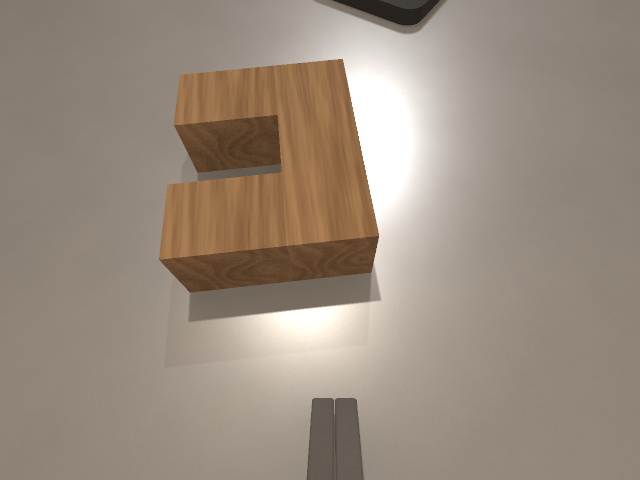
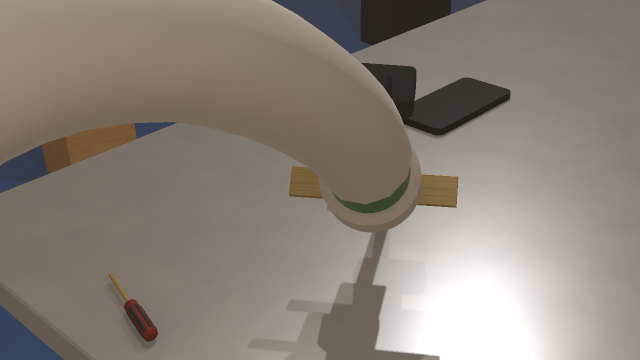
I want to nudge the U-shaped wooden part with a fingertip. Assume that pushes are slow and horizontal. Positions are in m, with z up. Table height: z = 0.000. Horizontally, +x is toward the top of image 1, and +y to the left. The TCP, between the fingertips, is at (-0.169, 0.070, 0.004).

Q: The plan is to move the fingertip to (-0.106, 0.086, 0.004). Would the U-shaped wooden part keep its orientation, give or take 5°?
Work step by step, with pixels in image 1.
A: The push goes from (334, 410) to (288, 224).
In image 1, it goes mostly up.
The center of mass is at (279, 168). Projected to the push's height, it's at (282, 183).
The push's line passes through the center of mass.
Pushing up, through the center of mass, slides it with almost no turn.
Answer: Yes.

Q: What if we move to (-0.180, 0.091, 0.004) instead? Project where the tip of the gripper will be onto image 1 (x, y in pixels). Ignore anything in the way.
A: (257, 454)
